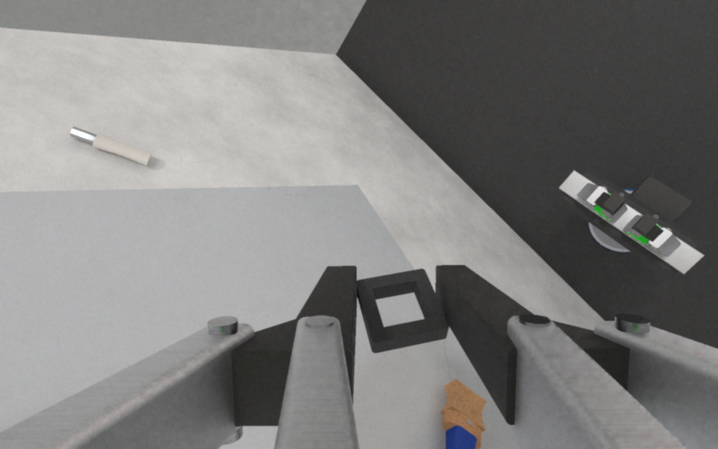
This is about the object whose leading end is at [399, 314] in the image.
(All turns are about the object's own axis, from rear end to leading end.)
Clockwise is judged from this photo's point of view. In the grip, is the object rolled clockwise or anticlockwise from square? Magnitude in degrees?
12° anticlockwise
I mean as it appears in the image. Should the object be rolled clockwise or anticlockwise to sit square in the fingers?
Clockwise
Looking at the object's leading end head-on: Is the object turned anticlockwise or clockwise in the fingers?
Clockwise
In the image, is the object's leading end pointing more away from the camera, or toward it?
Away
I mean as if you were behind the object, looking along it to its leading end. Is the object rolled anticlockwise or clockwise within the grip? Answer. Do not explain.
Anticlockwise
